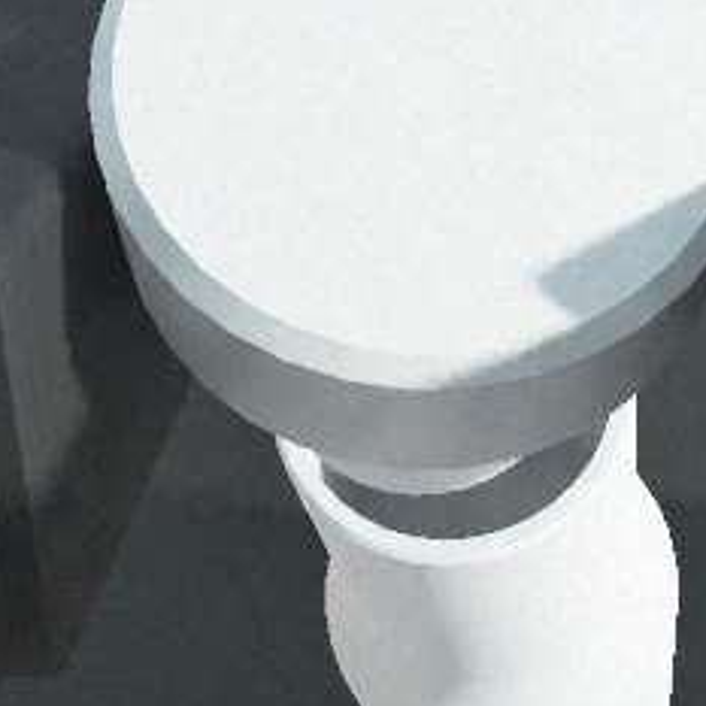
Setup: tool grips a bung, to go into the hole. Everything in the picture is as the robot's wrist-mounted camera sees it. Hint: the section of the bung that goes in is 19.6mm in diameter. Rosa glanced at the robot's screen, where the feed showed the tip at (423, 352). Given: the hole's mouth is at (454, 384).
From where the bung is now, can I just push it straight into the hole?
No. Tilt the bung's top 6° left and 3° away from the camera, pivoting on its tip. Shift the bung 1 mm right and 3 mm away from the camera. Then guide it straight in.
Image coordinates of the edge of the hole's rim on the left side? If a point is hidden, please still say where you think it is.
(297, 426)
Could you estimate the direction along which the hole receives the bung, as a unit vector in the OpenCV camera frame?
[-0.03, 0.47, 0.88]
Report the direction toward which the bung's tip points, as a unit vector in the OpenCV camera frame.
[-0.14, 0.45, 0.88]
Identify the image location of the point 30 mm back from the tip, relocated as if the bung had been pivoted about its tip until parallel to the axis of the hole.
(349, 78)
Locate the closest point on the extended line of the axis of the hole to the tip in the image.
(435, 304)
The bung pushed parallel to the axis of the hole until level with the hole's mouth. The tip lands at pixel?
(443, 427)
